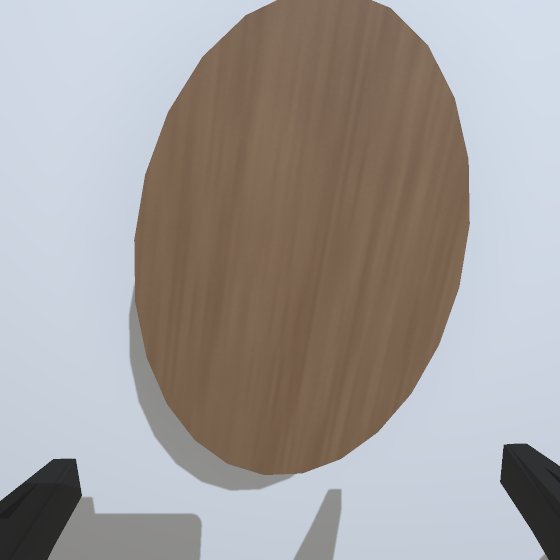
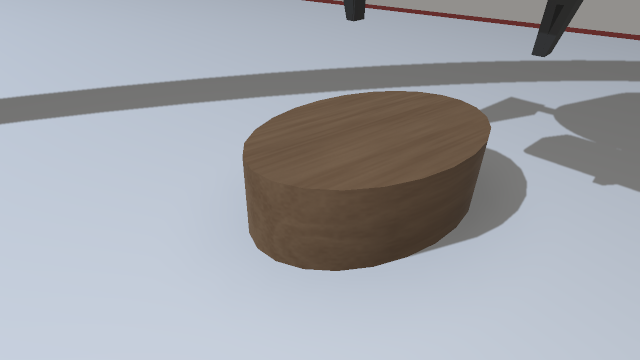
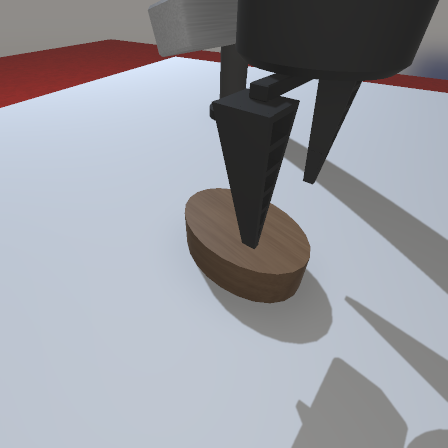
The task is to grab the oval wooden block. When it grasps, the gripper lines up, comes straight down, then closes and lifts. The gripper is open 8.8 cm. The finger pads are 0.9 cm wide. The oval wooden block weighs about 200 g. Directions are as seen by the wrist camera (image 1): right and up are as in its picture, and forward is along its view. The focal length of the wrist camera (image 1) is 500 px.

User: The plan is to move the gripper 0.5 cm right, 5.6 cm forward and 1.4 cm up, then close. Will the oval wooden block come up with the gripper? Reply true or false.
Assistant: true

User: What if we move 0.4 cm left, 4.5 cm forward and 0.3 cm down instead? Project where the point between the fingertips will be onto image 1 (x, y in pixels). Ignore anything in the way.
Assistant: [273, 421]

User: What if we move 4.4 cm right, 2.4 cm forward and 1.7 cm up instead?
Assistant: [457, 370]
